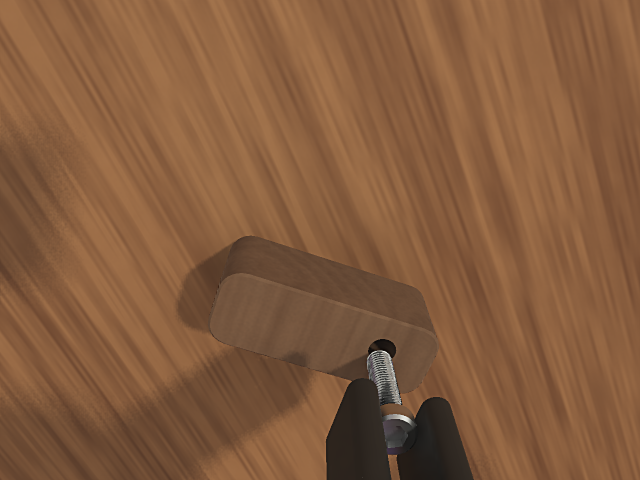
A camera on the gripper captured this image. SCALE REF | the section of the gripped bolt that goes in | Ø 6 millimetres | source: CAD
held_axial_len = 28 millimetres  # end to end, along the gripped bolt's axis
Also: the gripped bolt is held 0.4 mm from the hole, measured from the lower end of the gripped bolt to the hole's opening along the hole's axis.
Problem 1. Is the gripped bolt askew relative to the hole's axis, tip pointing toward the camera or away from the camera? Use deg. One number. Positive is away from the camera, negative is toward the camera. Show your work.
If it were straight, the gripped bolt would be seen about 36° from end-on
It's seen about 30° from end-on
Its tail end leans 36 - 30 = 6° toward the camera, so its tip points away from the camera
Answer: 6
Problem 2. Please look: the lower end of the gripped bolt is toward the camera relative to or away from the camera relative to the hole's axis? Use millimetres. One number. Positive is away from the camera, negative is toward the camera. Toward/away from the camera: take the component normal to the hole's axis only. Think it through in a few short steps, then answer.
Tip at [379, 360], hole at [382, 350]
Gap along the axis ≈ 0.4 mm
Pushed straight in, it lands at [378, 359]
Its miss has a component of 8.1 px away from the camera
Scale that way ≈ 3.53 px/mm
Offset = 8.1 / 3.53 = 2.3 mm
Answer: 2.3
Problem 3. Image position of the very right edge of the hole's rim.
[396, 348]
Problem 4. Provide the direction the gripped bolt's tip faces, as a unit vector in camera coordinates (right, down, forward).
[0.00, -0.31, 0.95]
